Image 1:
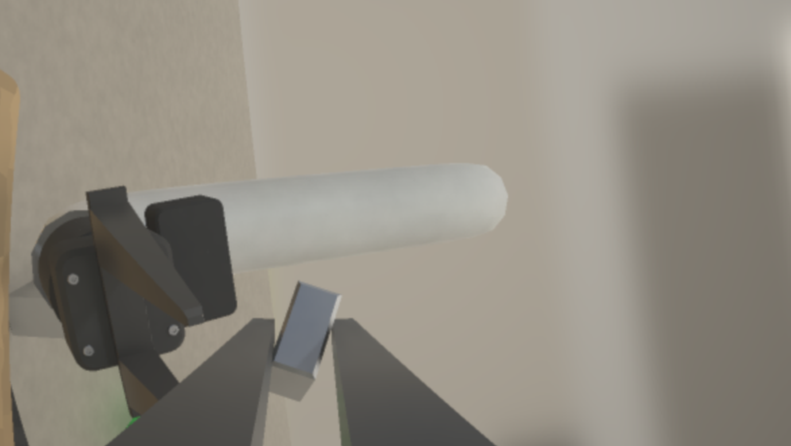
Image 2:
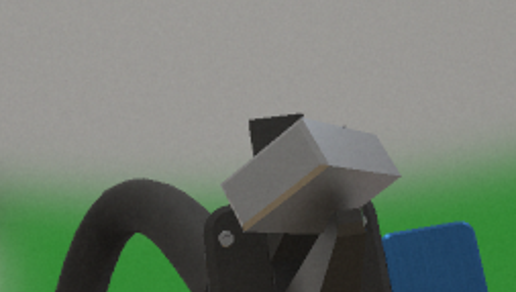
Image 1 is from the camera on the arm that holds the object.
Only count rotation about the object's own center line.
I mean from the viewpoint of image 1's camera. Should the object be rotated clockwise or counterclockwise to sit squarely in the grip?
counterclockwise
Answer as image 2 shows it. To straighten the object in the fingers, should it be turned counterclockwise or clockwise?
clockwise
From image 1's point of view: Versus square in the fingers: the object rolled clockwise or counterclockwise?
clockwise
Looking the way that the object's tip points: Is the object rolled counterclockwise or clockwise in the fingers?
clockwise
